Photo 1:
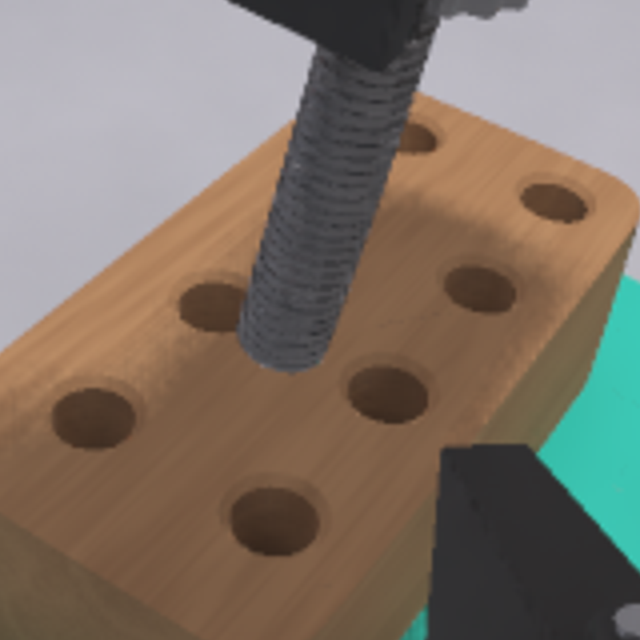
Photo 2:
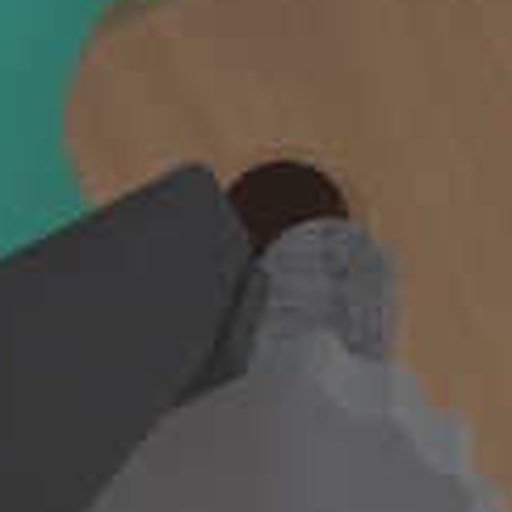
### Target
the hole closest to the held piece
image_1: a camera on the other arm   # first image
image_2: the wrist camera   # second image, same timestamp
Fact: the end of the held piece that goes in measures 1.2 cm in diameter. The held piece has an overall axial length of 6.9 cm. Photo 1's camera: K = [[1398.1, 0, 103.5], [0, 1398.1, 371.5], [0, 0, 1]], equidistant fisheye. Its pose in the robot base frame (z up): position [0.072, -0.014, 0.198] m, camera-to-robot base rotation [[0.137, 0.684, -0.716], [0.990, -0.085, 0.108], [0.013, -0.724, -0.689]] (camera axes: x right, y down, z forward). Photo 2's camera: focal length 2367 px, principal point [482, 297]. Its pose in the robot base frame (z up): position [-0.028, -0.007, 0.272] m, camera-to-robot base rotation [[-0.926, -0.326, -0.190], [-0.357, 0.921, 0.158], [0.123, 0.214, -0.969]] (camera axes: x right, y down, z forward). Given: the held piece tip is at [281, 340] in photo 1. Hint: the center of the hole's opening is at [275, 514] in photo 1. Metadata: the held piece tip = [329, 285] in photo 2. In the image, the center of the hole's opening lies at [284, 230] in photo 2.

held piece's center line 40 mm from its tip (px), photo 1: [361, 85]
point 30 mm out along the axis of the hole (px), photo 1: [299, 358]
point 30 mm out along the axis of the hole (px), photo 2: [300, 297]
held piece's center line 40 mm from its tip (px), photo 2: [291, 450]
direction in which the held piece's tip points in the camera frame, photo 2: [0.00, -0.28, 0.96]
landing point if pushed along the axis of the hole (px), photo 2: [309, 216]
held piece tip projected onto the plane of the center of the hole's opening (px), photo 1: [258, 506]
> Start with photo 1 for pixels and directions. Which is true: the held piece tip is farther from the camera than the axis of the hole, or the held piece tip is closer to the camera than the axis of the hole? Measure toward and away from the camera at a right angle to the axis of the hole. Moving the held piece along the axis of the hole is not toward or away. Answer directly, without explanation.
farther
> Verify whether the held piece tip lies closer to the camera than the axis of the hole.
no
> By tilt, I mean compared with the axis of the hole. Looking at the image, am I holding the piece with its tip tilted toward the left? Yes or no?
Yes
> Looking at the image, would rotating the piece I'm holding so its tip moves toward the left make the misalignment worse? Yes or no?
Yes
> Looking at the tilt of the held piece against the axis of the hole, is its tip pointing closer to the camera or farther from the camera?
farther
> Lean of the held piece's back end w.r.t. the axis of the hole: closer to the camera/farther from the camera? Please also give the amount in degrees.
closer, 3 degrees
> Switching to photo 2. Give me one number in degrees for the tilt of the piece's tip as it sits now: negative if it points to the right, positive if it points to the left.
-7°
